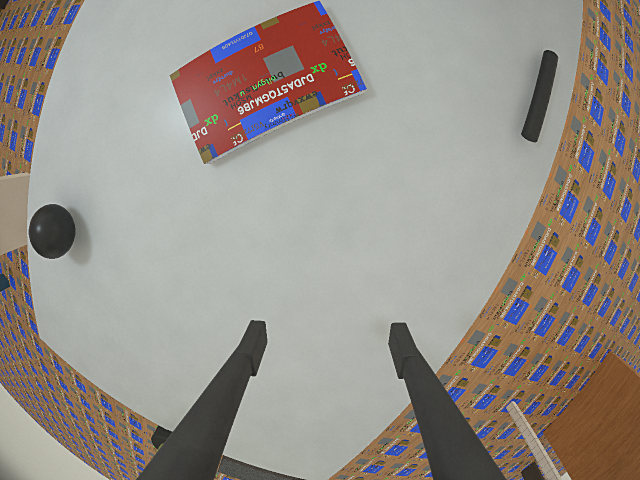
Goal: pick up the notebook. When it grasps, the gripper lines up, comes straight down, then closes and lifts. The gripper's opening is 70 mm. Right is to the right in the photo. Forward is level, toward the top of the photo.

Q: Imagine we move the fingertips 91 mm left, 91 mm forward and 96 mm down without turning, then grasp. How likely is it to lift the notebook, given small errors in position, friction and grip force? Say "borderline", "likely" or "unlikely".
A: unlikely

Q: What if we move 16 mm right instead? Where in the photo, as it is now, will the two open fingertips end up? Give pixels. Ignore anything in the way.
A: [294, 333] and [416, 332]

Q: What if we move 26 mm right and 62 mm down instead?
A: [317, 288] and [407, 288]

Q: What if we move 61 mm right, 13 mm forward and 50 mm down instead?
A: [365, 278] and [454, 277]

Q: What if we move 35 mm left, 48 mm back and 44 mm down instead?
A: [241, 346] and [327, 351]

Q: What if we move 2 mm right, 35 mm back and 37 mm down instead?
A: [284, 342] and [378, 343]

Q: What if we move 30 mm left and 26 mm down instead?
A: [232, 307] and [336, 311]

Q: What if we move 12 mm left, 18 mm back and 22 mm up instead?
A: [240, 378] and [370, 384]

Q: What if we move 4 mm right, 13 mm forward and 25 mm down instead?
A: [279, 293] and [390, 294]
